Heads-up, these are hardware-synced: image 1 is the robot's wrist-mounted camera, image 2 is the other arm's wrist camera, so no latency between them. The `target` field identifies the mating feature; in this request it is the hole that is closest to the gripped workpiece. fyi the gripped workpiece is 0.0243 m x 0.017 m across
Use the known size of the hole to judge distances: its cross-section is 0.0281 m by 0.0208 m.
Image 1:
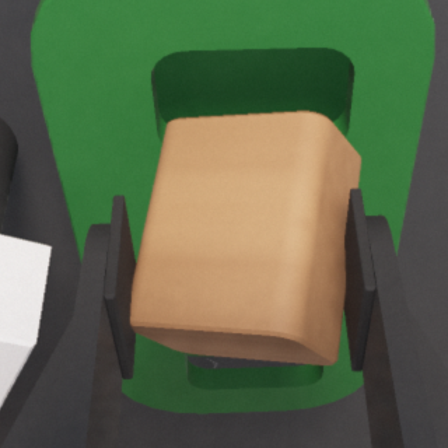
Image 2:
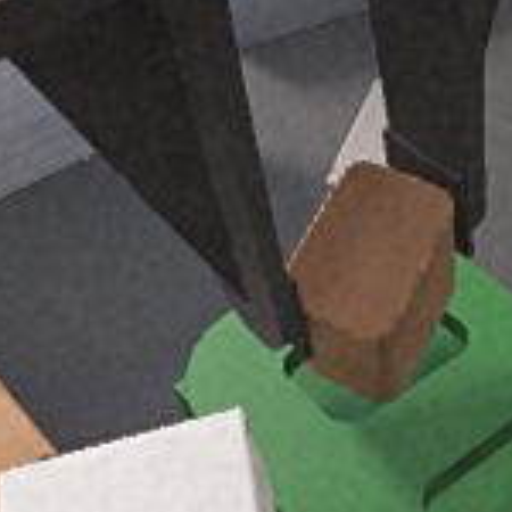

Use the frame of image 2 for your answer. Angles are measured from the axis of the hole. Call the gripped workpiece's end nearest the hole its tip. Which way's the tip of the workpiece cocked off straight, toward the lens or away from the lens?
Away
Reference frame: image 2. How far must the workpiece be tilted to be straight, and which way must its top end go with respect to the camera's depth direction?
23 degrees, top end away from the camera
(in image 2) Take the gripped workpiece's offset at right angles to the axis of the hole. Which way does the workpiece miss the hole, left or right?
right
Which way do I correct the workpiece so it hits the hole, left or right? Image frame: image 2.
left
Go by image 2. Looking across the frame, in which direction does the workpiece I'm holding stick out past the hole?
To the right.
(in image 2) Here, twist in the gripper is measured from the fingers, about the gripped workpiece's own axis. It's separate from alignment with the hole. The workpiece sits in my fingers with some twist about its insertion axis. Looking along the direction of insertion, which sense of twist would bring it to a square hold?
Clockwise
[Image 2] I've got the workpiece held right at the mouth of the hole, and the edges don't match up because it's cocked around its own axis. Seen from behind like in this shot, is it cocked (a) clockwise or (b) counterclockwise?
b
